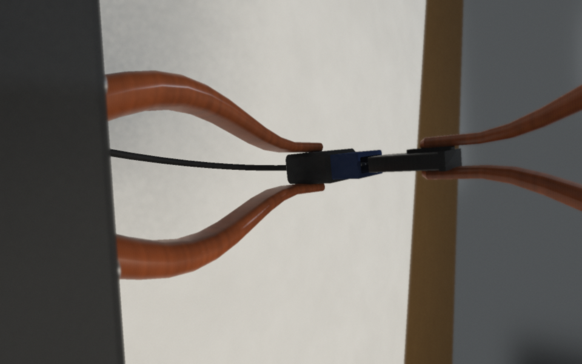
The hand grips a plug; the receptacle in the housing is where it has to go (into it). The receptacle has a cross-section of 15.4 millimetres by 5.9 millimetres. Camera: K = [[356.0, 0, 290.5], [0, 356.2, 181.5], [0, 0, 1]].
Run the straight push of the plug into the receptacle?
Yes. It's lined up and straight, so push it straight in.

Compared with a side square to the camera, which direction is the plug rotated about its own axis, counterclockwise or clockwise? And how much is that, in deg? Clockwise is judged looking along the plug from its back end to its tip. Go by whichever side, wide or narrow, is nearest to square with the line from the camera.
4° counterclockwise
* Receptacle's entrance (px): [371, 163]
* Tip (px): [377, 163]
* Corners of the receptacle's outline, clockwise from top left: [360, 157], [380, 154], [381, 169], [361, 173]
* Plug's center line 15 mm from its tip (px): [418, 161]
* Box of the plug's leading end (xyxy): [367, 154, 387, 172]
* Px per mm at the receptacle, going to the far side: 1.3
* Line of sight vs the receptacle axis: 61°
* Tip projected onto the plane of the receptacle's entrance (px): [371, 163]
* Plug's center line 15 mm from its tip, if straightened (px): [418, 161]
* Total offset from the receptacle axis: 0.0 mm
